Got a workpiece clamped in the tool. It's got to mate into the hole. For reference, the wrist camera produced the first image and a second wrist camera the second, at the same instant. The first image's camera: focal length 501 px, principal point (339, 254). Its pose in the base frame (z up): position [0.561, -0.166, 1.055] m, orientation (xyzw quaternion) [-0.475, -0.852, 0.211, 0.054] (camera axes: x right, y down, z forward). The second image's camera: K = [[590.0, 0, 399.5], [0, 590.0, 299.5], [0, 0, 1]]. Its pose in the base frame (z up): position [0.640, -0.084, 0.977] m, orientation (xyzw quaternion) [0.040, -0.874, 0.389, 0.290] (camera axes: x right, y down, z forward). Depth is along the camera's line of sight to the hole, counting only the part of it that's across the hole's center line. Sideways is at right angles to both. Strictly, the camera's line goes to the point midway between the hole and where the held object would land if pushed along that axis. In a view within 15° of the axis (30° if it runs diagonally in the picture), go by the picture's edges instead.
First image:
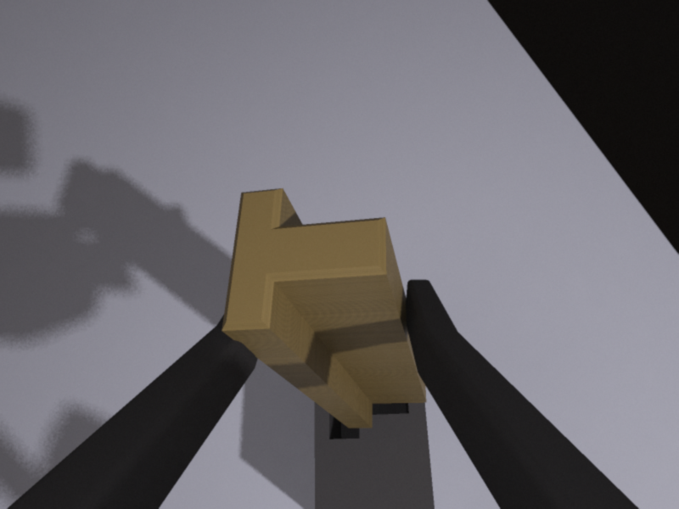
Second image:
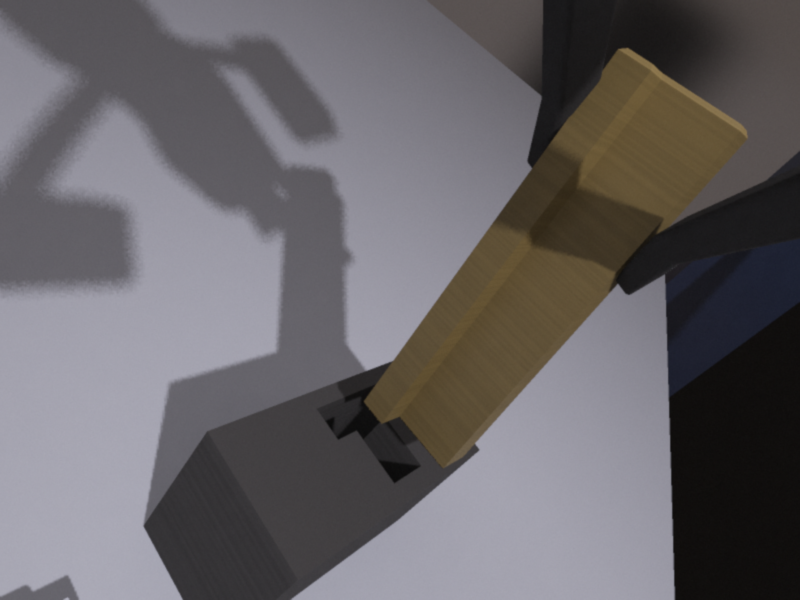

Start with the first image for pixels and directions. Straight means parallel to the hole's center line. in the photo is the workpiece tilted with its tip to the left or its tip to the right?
right
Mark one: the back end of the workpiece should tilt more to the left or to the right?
right
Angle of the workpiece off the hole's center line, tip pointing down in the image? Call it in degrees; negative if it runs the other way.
3
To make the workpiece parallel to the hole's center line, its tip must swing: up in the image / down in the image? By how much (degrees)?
up, 3°
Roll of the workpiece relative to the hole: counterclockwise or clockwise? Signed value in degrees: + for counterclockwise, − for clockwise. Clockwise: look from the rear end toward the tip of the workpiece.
-2
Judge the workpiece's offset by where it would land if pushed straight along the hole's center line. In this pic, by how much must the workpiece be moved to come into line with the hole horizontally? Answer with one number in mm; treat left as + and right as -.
+8 mm
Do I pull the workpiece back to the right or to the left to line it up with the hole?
left
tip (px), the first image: (387, 388)
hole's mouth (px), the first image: (367, 396)
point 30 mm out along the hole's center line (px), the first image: (363, 383)
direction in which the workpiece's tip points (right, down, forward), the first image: [0.21, 0.45, 0.87]
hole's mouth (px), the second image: (378, 433)
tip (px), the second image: (420, 428)
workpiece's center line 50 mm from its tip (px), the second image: (513, 313)
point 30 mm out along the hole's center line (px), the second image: (429, 381)
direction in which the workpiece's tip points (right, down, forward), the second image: [-0.50, 0.74, 0.45]
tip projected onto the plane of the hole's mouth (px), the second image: (394, 453)
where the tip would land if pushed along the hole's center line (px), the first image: (388, 394)
